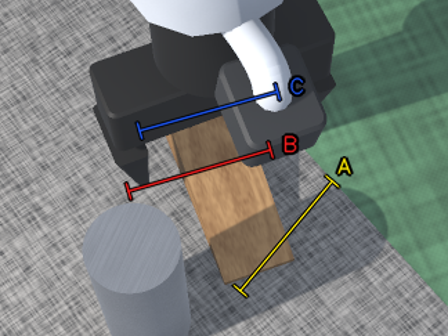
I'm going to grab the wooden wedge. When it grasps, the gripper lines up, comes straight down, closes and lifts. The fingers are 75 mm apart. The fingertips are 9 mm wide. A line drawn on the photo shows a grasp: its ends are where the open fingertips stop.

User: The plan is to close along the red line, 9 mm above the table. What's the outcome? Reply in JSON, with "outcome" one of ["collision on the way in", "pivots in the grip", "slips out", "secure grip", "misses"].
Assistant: {"outcome": "secure grip"}
